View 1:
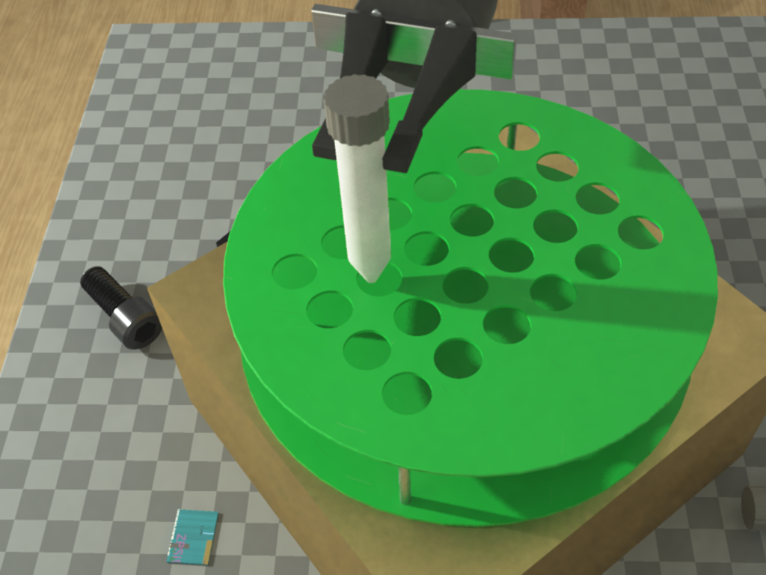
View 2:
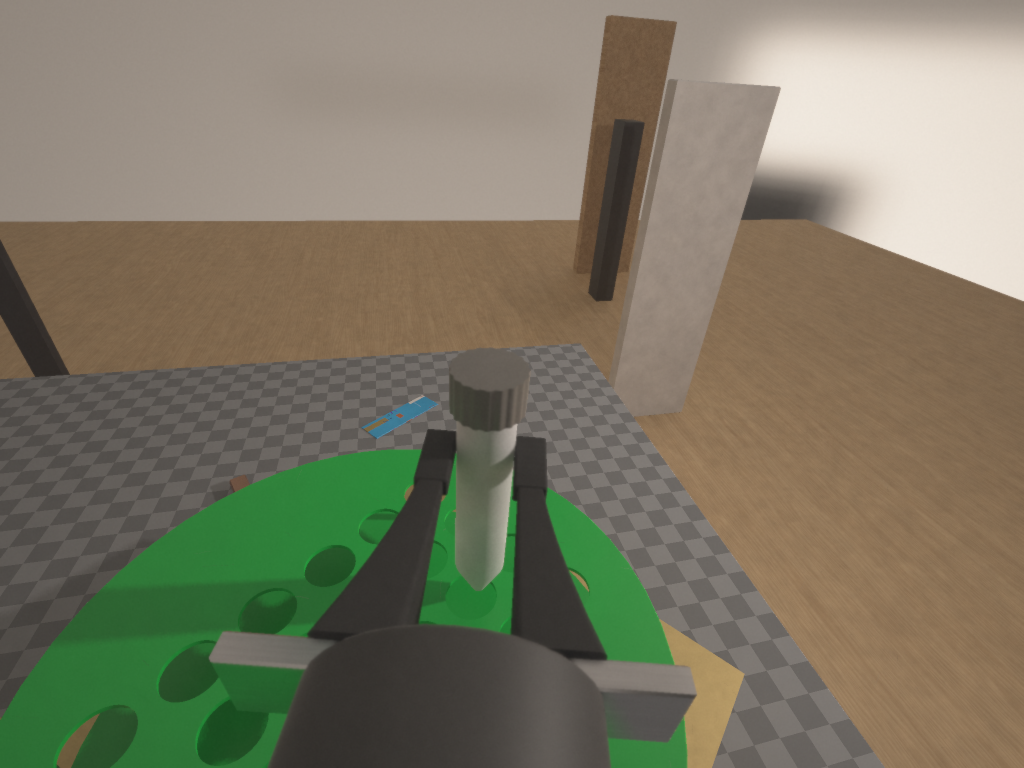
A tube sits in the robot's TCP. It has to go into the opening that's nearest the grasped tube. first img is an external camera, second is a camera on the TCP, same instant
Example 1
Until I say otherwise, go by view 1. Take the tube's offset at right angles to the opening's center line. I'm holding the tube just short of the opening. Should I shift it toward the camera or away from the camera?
I should shift it away from the camera.
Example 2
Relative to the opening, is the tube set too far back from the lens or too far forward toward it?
Too far forward toward the lens, 2 mm.
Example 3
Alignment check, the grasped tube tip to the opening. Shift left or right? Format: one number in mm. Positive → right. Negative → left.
+4
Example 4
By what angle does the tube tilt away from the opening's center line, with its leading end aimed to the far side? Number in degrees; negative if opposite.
-1.2
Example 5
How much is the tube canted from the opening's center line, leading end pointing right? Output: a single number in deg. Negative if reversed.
+0.3
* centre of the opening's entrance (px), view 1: [379, 278]
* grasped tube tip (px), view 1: [371, 279]
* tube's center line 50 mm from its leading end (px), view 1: [365, 204]
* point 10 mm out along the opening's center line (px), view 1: [378, 264]
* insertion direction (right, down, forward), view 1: [0.04, 0.61, 0.79]
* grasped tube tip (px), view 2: [478, 585]
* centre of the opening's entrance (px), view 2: [471, 595]
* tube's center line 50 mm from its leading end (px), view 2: [482, 505]
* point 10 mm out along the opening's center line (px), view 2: [471, 580]
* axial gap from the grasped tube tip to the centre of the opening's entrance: 2 mm
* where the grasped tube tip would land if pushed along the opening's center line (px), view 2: [478, 589]
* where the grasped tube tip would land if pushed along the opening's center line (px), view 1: [371, 282]
